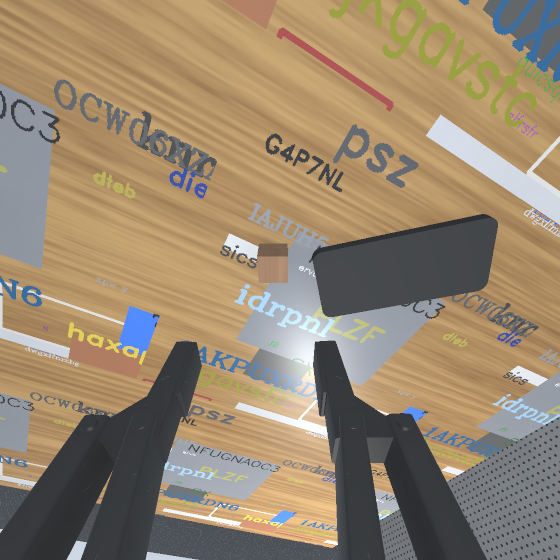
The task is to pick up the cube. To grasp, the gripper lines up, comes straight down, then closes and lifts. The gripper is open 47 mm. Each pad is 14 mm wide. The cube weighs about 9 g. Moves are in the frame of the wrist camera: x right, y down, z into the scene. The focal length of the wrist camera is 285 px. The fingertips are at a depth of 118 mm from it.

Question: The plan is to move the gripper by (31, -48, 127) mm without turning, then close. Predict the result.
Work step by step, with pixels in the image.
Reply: Open fingertips: (277, 259) and (331, 259)
Their height above the table: 9 mm
Way in: a finger hits the cube at (276, 275).
Answer: A finger hits the cube on the way in.

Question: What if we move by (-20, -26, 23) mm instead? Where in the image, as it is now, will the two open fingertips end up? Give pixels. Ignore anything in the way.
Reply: (173, 289) and (268, 288)

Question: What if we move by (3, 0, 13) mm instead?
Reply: (214, 346) and (317, 345)

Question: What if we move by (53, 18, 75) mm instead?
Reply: (309, 351) and (378, 351)

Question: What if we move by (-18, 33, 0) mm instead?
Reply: (156, 433) and (270, 432)

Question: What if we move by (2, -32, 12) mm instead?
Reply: (210, 276) and (314, 276)

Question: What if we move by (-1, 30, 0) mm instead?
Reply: (196, 427) and (310, 426)

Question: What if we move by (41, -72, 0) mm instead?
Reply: (300, 178) and (414, 177)

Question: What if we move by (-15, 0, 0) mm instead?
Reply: (163, 353) and (277, 353)
